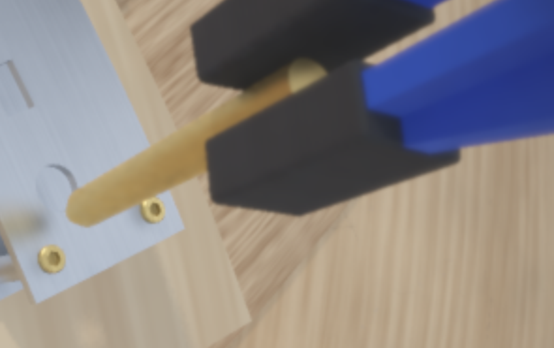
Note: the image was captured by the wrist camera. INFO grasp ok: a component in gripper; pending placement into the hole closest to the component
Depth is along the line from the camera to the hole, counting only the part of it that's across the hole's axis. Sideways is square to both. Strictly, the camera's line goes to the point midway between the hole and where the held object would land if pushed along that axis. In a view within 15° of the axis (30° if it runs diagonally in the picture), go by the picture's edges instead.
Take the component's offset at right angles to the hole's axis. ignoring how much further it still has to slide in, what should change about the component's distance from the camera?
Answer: make it farther

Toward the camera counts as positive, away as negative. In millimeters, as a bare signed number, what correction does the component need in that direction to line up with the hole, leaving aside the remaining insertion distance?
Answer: -1.8

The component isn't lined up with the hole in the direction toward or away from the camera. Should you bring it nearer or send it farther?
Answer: Farther

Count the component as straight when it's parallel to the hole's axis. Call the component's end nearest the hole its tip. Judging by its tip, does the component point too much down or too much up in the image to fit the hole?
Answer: down

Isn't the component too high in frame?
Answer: No

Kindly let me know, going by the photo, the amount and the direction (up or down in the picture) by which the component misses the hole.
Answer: Down, 4.8 mm

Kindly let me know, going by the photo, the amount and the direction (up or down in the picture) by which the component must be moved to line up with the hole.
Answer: Up, 4.8 mm
